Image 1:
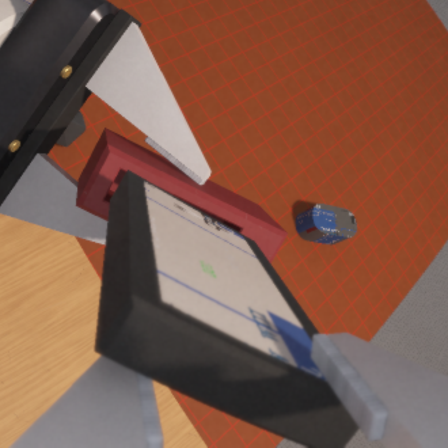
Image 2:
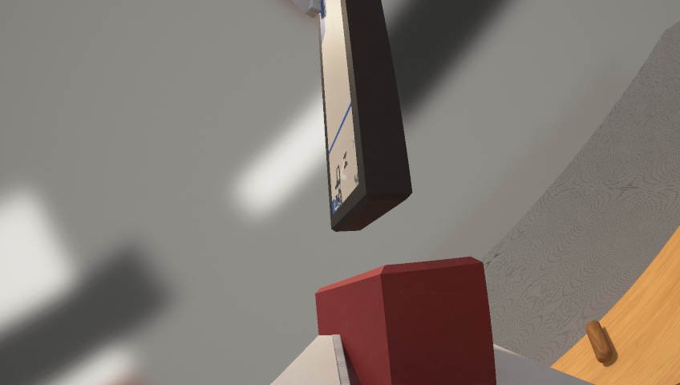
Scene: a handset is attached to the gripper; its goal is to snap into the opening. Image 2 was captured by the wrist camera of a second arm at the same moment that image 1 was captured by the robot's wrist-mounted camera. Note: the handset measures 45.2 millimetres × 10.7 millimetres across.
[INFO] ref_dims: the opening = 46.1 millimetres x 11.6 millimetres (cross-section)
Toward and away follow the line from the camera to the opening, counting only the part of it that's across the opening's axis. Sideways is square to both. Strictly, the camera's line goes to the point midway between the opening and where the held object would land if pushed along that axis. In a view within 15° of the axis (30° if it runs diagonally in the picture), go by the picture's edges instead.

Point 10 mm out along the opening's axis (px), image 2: (375, 240)
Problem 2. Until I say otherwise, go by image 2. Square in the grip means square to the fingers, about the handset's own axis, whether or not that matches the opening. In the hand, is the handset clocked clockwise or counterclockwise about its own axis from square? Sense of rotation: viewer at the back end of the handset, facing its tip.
Clockwise
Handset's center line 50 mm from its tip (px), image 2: (349, 65)
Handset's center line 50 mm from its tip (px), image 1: (203, 276)
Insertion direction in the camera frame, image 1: [-0.10, -0.12, 0.99]
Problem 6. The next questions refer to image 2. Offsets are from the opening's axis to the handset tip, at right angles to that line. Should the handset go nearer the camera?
No
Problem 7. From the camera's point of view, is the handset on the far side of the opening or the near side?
The near side
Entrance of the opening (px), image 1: (174, 215)
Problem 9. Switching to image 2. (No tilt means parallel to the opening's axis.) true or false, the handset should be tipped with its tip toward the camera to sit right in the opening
true
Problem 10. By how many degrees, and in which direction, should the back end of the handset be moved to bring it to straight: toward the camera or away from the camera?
3°, away from the camera
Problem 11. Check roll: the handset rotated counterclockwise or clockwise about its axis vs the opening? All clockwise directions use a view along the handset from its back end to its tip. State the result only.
Clockwise
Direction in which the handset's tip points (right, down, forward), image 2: [0.07, 0.97, -0.25]
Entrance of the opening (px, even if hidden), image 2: (379, 276)
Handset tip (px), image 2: (364, 218)
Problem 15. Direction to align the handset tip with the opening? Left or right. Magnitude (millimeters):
Right, 2.5 mm
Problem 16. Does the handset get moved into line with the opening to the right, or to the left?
right
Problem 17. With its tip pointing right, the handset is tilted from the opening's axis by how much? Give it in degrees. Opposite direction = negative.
-1
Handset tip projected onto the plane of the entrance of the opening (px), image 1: (176, 206)
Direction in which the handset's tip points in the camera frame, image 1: [-0.05, -0.10, 0.99]
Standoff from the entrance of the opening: 16.0 mm
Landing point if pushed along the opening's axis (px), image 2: (370, 276)
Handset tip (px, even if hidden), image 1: (183, 220)
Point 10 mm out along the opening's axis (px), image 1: (178, 223)
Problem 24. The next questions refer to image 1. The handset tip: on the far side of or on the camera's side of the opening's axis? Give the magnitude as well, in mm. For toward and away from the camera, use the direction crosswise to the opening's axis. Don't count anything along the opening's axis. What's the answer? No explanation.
Camera's side, 2.3 mm
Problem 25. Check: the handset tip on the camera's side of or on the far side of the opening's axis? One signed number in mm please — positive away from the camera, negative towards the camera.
-2.3
